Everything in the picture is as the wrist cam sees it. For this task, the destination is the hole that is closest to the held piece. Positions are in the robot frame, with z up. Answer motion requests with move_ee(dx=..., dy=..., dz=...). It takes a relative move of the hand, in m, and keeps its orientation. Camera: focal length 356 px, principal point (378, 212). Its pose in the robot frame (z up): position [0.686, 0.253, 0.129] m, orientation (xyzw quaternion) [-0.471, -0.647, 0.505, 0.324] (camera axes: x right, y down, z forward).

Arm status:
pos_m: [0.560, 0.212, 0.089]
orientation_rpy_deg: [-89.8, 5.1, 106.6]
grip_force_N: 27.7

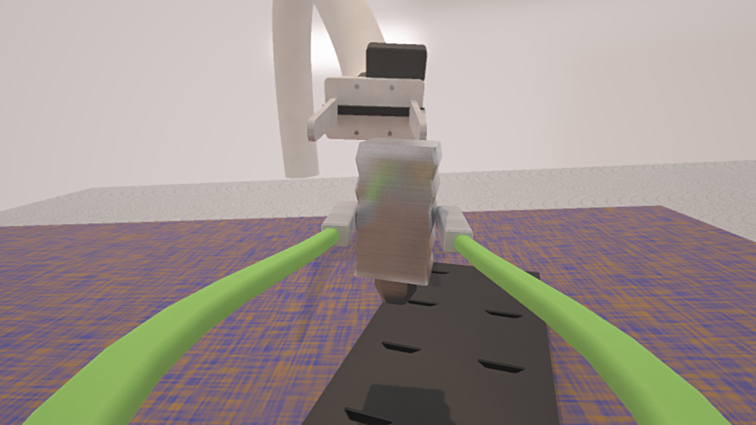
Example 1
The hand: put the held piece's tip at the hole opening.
move_ee(dx=-0.008, dy=-0.001, dz=-0.027)

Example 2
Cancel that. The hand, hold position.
move_ee(dx=0.000, dy=0.000, dz=0.000)
